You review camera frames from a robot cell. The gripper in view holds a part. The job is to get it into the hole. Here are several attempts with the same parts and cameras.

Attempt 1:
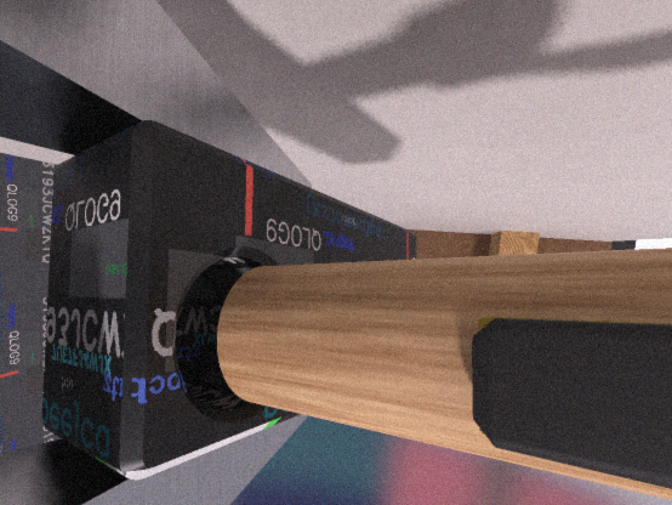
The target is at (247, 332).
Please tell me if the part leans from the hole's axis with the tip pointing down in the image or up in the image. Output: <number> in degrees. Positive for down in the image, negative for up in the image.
0.2
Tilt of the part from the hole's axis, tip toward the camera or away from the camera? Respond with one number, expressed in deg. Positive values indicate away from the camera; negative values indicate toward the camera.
-2.6
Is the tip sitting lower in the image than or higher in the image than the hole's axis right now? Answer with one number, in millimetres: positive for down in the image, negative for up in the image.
0
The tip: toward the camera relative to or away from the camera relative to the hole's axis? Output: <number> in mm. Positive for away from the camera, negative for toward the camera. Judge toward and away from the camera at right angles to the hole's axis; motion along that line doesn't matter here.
3
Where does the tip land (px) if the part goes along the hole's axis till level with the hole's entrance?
(256, 332)
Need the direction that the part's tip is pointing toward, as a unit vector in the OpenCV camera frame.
[-0.83, 0.01, 0.56]

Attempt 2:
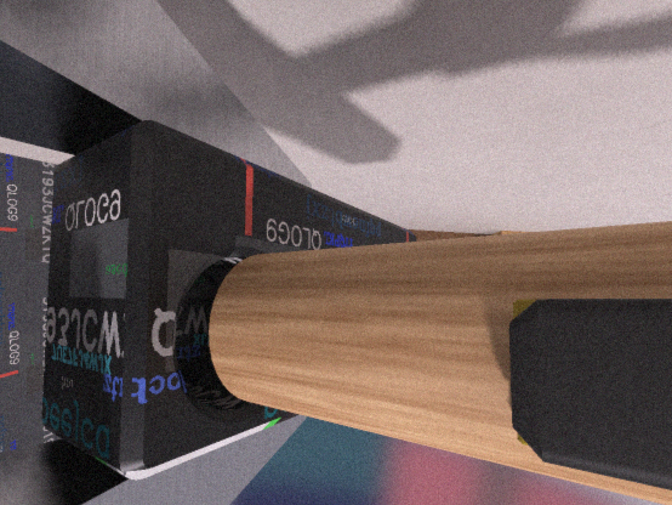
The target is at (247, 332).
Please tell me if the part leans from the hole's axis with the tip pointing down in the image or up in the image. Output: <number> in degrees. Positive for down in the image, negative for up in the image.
0.1
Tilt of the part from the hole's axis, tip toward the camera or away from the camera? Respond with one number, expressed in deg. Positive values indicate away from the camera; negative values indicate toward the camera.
-0.6
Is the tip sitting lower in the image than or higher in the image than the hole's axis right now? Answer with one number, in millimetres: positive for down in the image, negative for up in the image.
-1
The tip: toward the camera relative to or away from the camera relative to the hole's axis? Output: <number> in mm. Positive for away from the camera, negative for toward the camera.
-2
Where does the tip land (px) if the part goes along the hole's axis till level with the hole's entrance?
(241, 324)
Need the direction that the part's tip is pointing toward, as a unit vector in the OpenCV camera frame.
[-0.80, 0.02, 0.59]

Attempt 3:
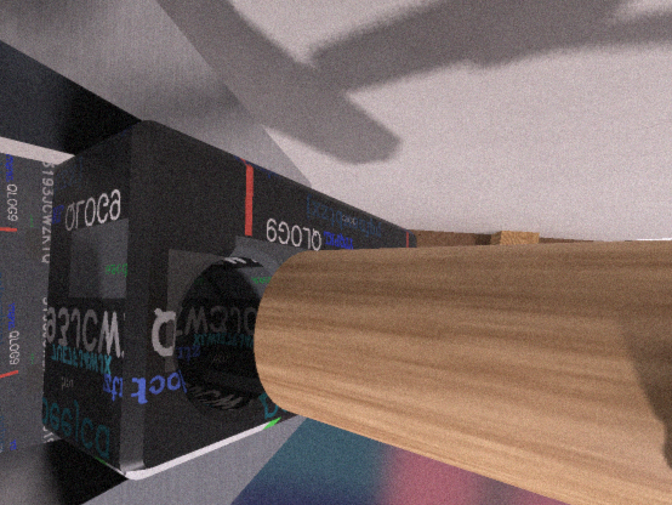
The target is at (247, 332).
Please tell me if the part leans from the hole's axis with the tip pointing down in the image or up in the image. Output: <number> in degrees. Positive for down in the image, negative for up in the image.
-2.8
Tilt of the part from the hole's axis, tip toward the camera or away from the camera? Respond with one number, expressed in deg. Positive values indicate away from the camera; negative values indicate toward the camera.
1.6
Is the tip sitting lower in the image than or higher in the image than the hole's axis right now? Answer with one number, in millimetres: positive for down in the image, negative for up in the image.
-2
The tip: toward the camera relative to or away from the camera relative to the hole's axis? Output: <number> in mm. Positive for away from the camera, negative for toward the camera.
-1
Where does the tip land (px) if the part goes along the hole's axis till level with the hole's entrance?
(243, 324)
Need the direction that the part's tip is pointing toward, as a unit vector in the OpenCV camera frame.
[-0.78, -0.02, 0.63]

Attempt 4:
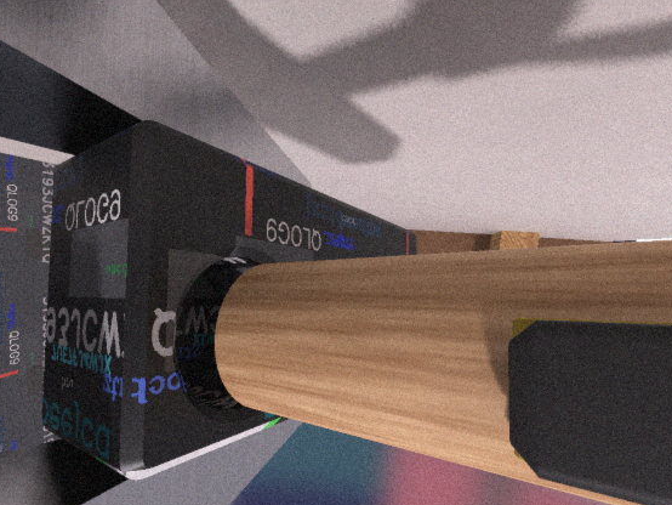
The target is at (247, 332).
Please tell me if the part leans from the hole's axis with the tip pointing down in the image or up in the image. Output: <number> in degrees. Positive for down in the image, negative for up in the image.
0.0
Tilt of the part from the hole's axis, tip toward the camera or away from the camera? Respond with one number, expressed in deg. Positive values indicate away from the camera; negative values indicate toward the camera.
0.0
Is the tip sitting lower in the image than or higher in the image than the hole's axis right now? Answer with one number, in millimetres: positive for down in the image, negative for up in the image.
0
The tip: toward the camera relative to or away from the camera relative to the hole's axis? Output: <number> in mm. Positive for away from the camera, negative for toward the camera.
0
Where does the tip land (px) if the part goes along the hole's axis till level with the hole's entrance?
(247, 332)
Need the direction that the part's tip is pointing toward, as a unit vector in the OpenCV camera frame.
[-0.80, 0.02, 0.60]

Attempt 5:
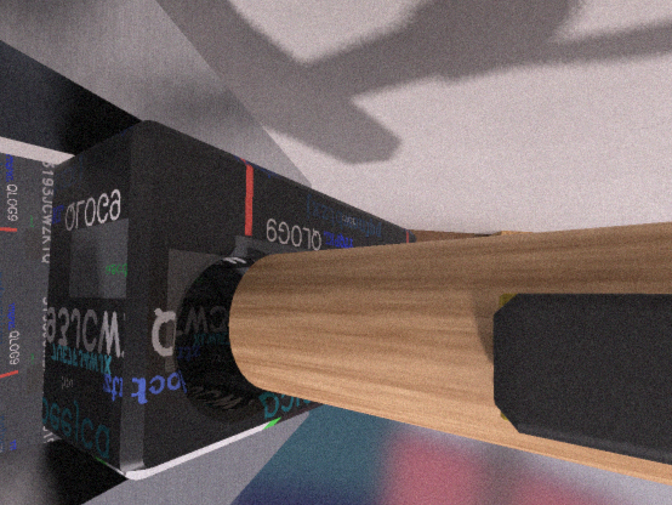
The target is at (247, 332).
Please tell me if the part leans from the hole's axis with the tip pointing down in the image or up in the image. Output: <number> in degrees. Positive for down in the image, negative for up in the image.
-0.3
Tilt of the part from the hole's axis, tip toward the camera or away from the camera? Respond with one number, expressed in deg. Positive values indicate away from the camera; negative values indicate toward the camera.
1.7
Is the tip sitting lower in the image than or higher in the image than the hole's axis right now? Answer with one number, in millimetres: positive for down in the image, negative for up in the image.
-3
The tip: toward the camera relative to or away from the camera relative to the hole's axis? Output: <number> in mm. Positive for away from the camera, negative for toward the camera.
4
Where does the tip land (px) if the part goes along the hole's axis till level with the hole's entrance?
(262, 319)
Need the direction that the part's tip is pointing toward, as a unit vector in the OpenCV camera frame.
[-0.78, 0.02, 0.63]

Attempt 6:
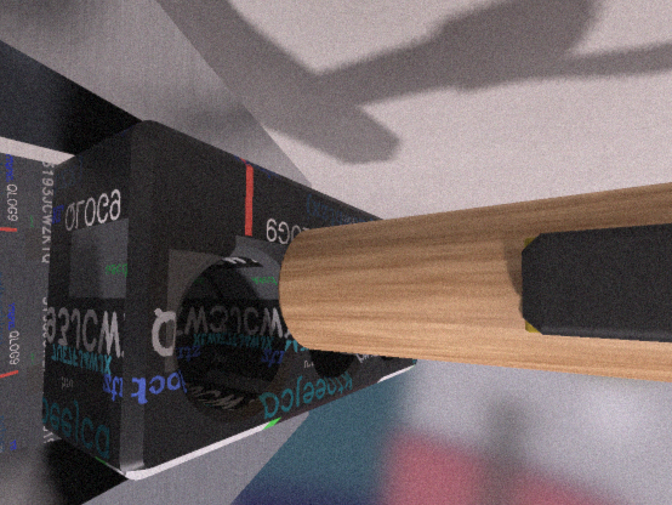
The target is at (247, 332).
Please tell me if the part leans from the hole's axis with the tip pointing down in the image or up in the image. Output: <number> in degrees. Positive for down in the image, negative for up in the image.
0.9
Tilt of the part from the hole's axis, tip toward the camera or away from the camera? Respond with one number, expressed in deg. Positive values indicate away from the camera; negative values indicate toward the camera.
-1.9
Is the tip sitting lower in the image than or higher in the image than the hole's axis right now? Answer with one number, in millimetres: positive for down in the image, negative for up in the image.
-10
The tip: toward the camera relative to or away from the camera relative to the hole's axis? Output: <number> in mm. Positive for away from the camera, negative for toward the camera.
16
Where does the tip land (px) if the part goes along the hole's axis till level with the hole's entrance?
(296, 289)
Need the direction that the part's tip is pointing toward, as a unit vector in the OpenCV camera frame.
[-0.82, 0.03, 0.57]
